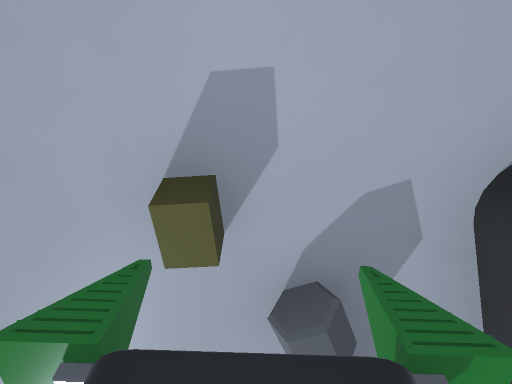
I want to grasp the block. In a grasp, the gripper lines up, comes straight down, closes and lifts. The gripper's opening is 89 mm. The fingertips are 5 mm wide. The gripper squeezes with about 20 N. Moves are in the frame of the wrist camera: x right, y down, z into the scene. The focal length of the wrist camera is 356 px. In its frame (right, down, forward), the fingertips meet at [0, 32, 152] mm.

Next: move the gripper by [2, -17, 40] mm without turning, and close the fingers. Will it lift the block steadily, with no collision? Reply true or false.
false

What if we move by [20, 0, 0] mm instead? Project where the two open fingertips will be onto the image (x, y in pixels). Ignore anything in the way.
[197, 264] and [405, 270]

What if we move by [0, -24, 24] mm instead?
[165, 204] and [345, 210]

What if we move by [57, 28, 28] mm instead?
[279, 307] and [454, 313]

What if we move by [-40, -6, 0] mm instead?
[57, 250] and [265, 257]

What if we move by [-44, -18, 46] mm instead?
[97, 215] and [256, 220]

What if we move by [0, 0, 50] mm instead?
[177, 246] and [333, 251]

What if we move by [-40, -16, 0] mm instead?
[57, 225] and [264, 232]

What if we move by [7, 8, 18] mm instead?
[176, 272] and [362, 278]
